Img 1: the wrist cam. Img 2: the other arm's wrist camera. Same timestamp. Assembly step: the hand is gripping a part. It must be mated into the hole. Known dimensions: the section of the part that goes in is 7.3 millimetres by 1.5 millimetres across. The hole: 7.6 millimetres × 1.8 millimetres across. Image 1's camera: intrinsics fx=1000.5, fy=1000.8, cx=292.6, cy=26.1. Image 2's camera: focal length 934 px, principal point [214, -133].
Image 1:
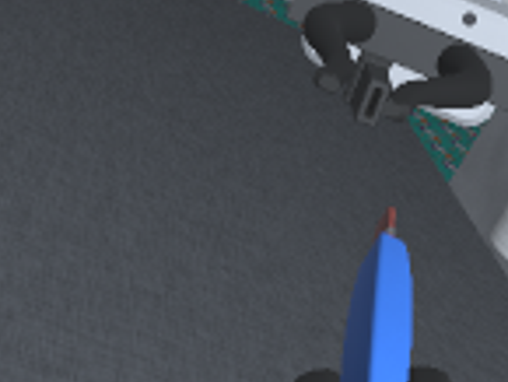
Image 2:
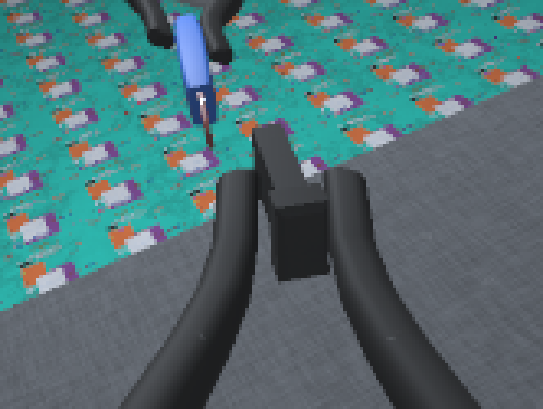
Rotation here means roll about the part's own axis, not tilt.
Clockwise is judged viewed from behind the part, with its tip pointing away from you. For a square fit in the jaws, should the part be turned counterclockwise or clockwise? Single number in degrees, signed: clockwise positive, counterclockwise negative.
-30

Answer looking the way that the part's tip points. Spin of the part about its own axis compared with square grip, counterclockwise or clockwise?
clockwise

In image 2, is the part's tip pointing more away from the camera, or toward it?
toward

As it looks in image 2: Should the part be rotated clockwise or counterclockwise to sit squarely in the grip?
clockwise
